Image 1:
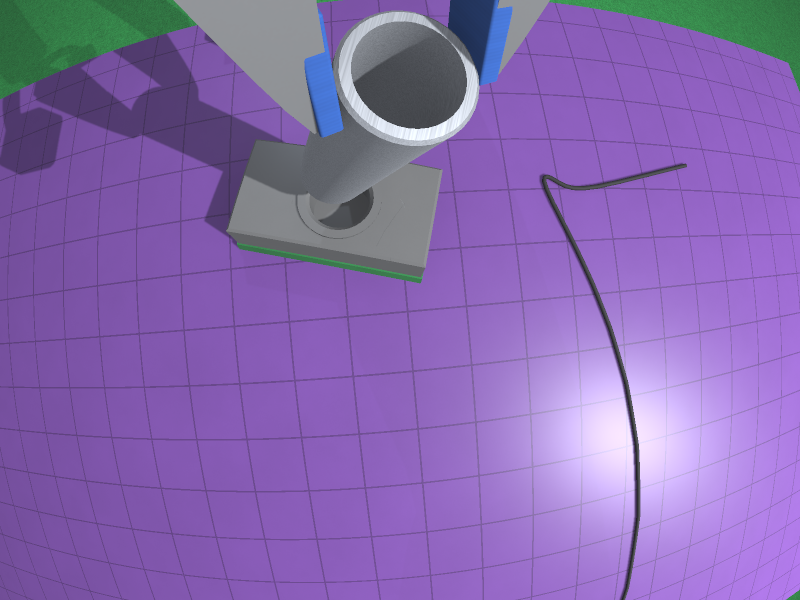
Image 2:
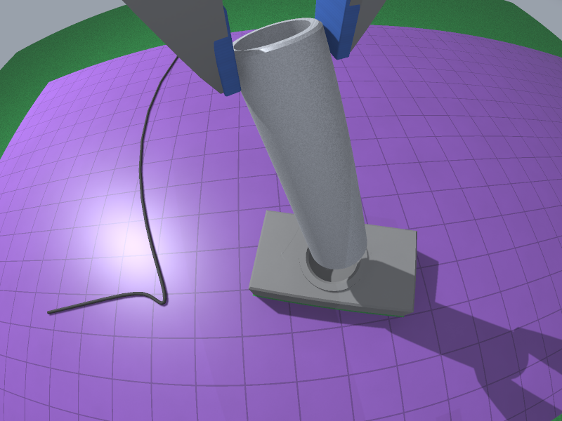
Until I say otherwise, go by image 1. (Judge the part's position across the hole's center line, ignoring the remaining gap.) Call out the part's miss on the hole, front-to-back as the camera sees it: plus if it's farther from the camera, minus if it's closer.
+1.5 mm
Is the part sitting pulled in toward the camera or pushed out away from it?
Pushed out away from the camera, 1.5 mm.
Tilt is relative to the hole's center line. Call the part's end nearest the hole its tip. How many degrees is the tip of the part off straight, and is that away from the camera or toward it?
18°, away from the camera
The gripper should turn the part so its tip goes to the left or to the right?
So the tip goes to the right.
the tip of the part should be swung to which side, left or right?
right
